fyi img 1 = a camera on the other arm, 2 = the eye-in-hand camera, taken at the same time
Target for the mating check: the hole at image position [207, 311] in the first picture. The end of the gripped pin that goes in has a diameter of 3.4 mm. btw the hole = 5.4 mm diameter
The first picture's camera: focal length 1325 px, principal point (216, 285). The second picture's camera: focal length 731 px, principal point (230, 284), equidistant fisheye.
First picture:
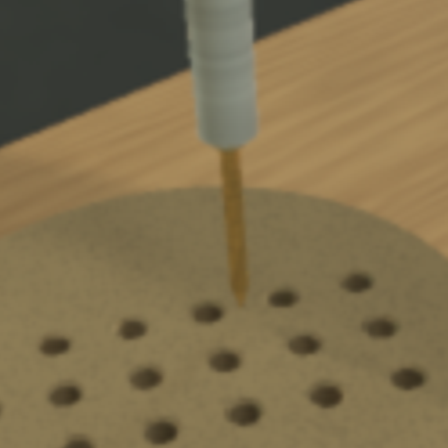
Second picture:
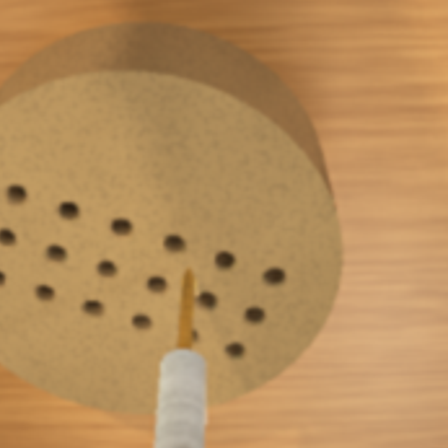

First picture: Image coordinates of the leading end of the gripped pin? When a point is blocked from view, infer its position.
(241, 307)

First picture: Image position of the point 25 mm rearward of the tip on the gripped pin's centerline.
(232, 190)

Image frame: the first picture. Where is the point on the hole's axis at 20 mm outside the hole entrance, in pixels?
(197, 220)

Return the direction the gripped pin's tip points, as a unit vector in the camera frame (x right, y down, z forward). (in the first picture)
[0.07, 0.80, 0.60]

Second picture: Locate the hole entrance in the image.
(173, 245)

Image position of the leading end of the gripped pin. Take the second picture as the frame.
(189, 267)

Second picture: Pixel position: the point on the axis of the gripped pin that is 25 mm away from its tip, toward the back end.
(185, 331)

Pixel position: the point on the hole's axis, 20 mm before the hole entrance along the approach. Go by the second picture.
(168, 293)

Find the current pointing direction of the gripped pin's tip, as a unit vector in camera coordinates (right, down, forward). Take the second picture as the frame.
[-0.01, -0.61, 0.79]

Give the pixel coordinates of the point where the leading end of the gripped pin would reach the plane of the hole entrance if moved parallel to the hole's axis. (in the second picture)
(189, 262)

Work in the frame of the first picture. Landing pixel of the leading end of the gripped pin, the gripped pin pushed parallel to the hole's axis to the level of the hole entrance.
(242, 316)

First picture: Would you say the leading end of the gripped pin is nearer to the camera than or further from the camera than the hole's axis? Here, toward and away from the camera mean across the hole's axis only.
nearer

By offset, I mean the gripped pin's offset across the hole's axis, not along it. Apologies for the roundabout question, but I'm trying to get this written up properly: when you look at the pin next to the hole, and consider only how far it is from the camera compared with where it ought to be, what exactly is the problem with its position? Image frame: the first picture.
It's too close to the camera

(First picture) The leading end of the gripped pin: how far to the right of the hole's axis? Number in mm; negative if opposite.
6.1

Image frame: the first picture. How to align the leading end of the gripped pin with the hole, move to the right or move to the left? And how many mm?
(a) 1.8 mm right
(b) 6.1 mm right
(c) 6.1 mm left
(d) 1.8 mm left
c

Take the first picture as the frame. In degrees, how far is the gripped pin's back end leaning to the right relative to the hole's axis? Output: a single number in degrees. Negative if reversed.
1
